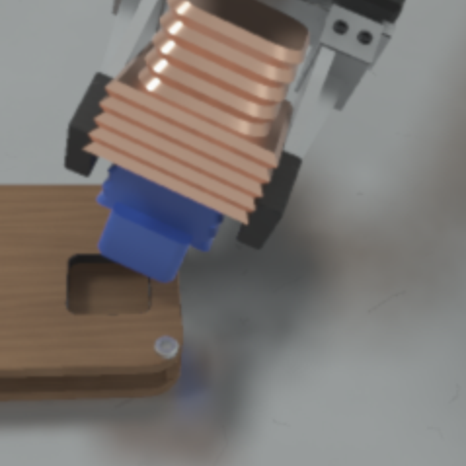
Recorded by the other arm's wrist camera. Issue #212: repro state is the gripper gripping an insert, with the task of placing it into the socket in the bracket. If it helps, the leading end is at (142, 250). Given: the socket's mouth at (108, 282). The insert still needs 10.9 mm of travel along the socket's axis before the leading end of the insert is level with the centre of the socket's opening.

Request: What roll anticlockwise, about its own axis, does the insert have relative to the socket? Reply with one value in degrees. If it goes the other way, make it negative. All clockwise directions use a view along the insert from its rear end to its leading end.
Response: -19.4
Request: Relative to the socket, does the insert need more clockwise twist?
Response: No.
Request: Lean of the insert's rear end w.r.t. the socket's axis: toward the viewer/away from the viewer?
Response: Away
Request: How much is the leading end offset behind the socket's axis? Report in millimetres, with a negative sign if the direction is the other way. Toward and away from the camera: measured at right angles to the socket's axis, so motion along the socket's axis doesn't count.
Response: +3.2
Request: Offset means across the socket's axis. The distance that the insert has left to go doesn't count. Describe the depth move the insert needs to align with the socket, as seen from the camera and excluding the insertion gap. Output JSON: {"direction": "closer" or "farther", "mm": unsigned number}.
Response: {"direction": "closer", "mm": 3.2}
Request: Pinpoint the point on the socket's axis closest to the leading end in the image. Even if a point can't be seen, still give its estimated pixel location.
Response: (108, 257)
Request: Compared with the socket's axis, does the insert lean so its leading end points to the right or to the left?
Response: Left
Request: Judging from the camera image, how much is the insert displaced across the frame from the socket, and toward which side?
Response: 10.2 mm toward the right
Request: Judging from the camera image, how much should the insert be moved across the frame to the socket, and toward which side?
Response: 10.2 mm toward the left
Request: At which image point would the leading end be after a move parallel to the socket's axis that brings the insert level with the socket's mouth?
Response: (141, 275)
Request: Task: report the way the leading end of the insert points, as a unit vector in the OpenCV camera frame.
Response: [-0.37, 0.78, 0.50]
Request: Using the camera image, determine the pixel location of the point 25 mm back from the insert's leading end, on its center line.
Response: (171, 182)
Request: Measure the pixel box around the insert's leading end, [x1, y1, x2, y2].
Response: [96, 218, 184, 285]
